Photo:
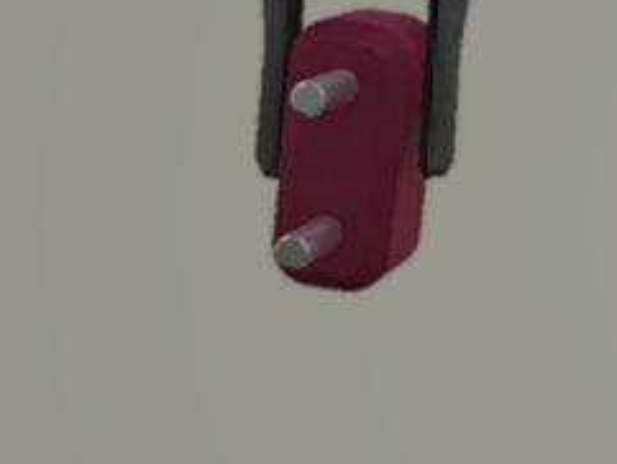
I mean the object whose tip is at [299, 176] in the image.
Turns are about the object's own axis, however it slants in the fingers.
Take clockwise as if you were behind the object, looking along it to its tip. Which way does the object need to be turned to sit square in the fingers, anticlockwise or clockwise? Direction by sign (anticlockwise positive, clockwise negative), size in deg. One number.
-9
